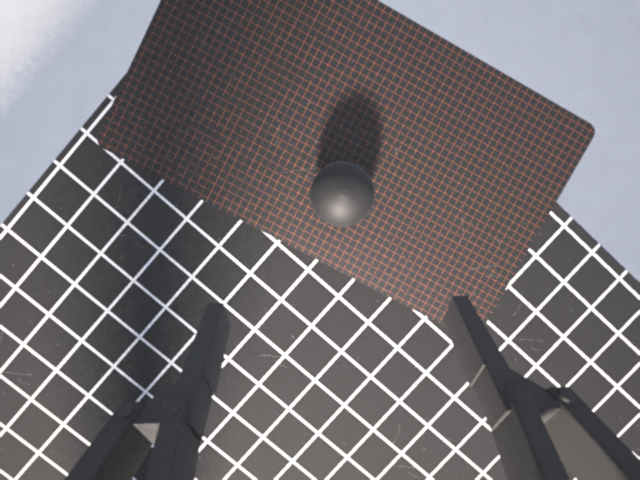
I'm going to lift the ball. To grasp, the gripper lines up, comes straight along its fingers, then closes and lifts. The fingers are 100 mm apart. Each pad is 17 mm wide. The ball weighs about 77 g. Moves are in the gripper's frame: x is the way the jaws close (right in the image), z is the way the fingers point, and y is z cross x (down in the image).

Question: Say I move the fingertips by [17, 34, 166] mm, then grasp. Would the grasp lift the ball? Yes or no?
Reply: Yes
